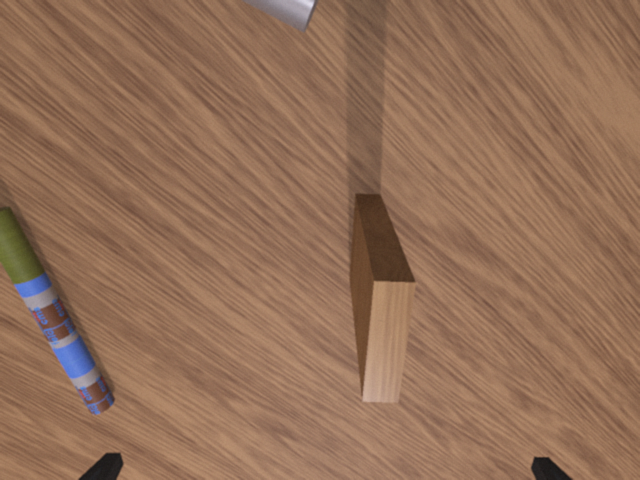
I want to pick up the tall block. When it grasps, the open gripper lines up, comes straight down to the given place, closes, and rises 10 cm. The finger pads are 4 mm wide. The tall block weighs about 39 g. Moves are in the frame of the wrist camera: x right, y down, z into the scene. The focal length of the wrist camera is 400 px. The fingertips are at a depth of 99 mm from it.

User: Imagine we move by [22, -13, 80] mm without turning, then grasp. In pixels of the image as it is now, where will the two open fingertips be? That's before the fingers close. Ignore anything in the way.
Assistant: [258, 332] and [485, 333]

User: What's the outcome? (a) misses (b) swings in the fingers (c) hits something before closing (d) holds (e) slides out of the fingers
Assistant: d
